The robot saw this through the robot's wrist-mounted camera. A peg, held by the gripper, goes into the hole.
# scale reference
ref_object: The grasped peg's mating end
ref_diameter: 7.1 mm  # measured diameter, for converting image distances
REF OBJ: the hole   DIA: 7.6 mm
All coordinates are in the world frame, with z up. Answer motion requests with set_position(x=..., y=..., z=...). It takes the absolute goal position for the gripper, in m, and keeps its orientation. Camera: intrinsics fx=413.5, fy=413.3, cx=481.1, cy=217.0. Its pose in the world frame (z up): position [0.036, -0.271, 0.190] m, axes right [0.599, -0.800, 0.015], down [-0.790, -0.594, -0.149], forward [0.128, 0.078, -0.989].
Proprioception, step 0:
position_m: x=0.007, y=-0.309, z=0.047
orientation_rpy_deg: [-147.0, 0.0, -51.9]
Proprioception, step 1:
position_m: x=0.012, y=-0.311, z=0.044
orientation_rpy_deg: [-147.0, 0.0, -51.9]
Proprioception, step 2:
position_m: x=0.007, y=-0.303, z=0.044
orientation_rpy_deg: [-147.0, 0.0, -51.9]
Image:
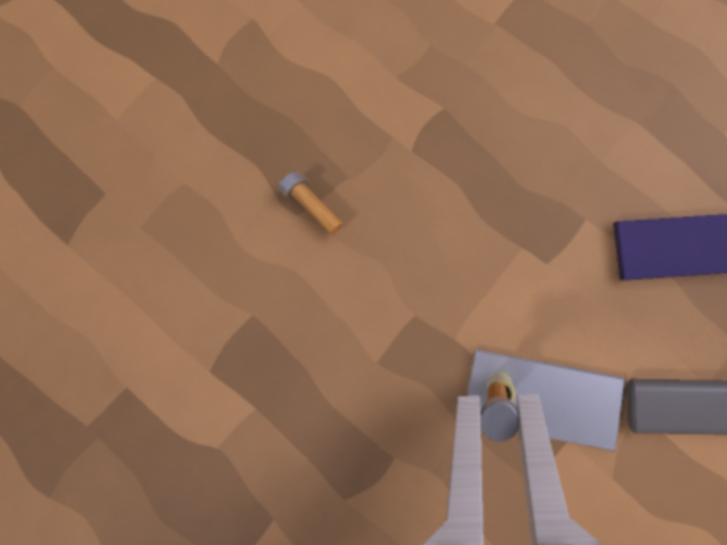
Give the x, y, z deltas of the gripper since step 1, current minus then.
x=-0.005, y=0.008, z=0.000
